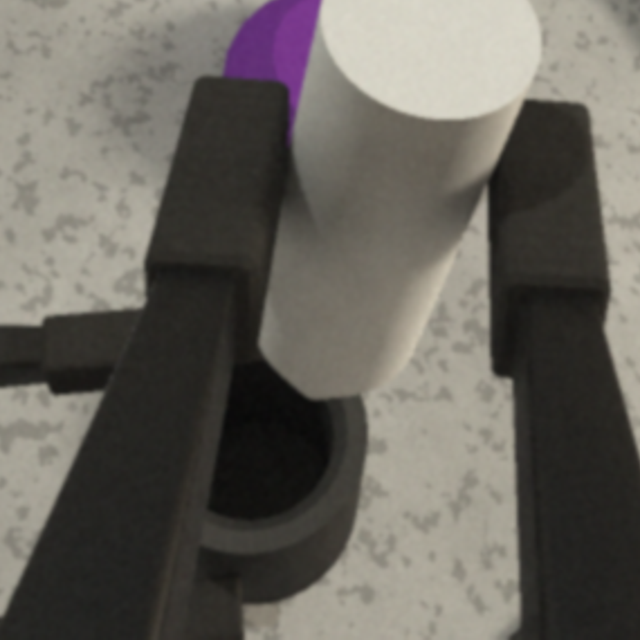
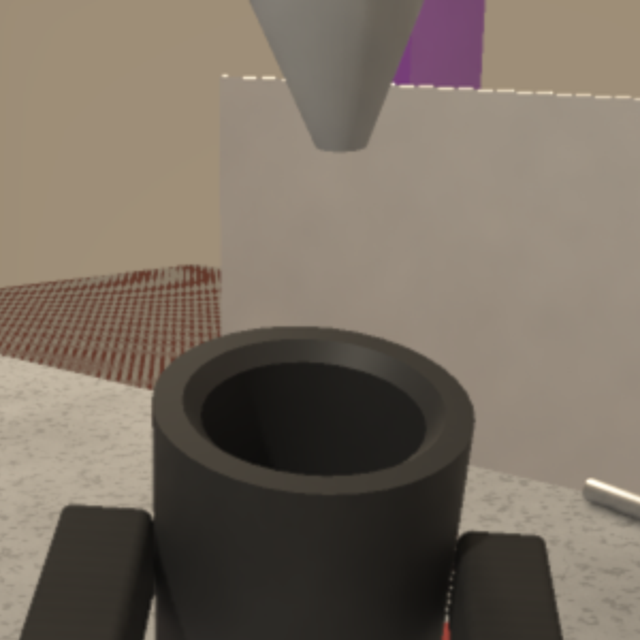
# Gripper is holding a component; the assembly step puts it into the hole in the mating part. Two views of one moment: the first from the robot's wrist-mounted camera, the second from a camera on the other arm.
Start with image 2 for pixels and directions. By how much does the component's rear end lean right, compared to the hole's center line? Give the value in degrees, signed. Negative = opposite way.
-6
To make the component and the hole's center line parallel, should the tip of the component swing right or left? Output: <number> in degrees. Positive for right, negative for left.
-6
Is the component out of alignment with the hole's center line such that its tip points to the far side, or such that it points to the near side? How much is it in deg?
Near side, 8 deg
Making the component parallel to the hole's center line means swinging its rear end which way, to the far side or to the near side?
Near side
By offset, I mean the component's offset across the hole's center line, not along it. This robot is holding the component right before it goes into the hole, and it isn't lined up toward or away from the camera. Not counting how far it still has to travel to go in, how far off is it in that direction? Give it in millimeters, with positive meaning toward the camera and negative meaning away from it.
-6.6 mm
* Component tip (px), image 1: [316, 381]
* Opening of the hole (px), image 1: [252, 434]
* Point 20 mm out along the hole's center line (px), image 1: [247, 376]
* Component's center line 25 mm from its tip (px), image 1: [357, 257]
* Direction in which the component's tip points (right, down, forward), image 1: [-0.24, 0.58, 0.77]
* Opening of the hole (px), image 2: [315, 402]
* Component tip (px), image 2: [341, 146]
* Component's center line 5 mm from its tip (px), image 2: [339, 75]
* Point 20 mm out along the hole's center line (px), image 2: [332, 154]
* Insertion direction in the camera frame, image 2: [-0.10, 0.80, 0.59]
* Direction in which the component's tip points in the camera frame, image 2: [0.00, 0.88, 0.48]
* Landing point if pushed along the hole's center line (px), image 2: [325, 361]
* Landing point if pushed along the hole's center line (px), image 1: [314, 433]
